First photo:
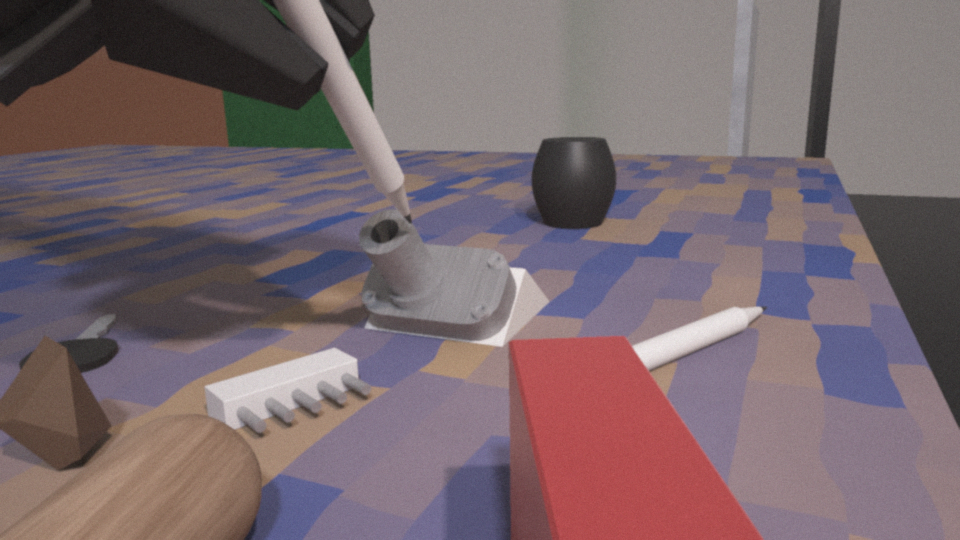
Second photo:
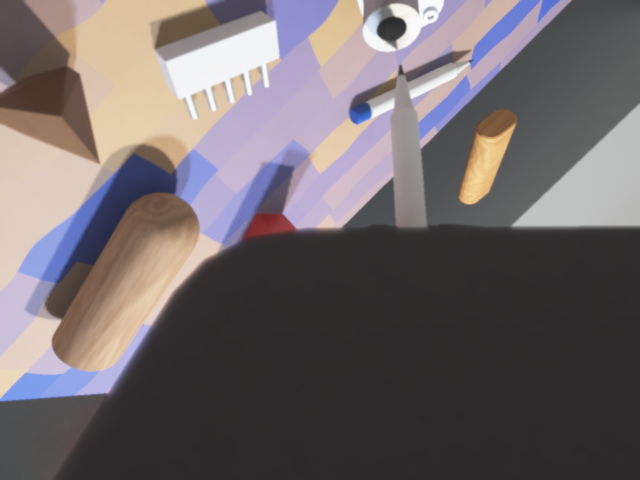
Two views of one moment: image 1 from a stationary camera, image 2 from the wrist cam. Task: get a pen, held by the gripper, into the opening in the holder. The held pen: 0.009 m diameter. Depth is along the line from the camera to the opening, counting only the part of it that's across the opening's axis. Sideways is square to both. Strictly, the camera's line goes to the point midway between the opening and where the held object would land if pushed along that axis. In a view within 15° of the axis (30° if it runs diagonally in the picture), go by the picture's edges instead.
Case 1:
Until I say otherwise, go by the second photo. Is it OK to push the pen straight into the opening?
No. Swing the pen's rear end 3° toward the camera, pivoting on its leading end. Shift the pen 2.2 mm left and 11.1 mm toward the camera. Then push it straight in.
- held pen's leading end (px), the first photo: (410, 222)
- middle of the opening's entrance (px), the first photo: (384, 231)
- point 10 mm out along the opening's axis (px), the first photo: (372, 212)
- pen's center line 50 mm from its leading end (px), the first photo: (350, 105)
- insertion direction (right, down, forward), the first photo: [0.28, 0.55, 0.79]
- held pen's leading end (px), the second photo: (400, 65)
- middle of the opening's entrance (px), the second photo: (391, 29)
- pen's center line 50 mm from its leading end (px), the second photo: (409, 201)
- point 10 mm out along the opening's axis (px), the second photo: (392, 54)
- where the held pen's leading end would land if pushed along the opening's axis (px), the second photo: (399, 54)
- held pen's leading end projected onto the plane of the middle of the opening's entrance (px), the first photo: (416, 231)

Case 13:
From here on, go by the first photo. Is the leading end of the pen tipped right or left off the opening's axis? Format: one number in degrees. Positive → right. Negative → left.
-2

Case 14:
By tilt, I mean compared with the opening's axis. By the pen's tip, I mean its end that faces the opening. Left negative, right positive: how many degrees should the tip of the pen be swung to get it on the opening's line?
2°

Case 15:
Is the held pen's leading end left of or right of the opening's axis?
right
